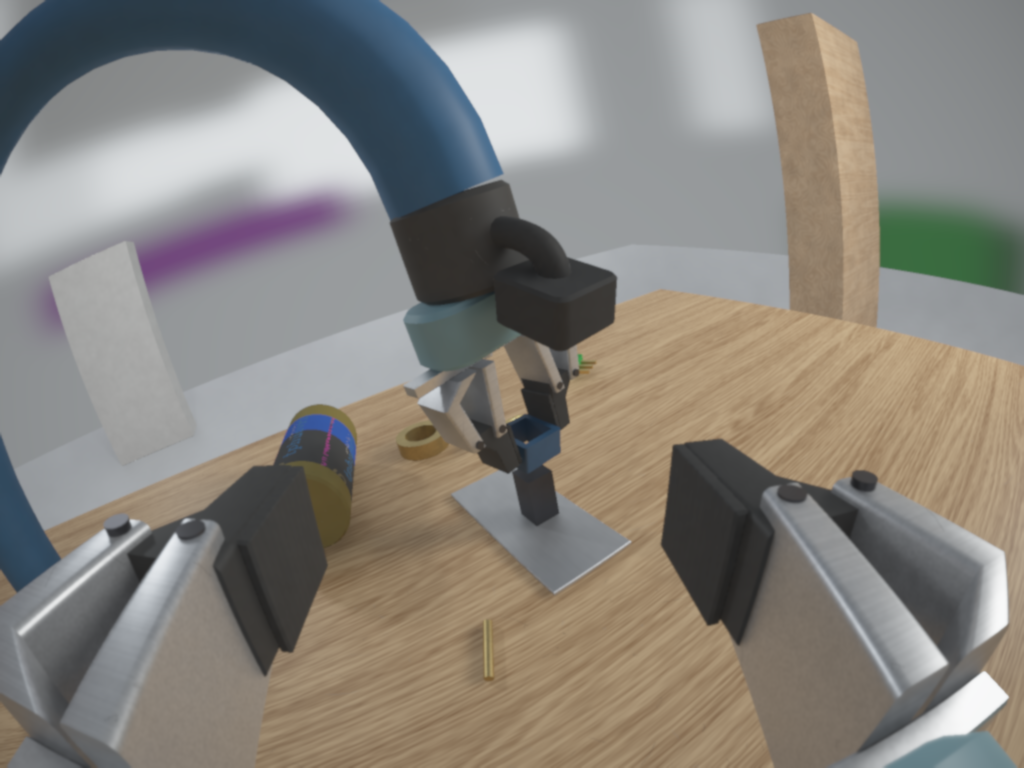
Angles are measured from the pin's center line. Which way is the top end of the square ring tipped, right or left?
It's tipped right.

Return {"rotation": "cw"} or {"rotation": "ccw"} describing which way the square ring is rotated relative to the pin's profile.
{"rotation": "ccw"}
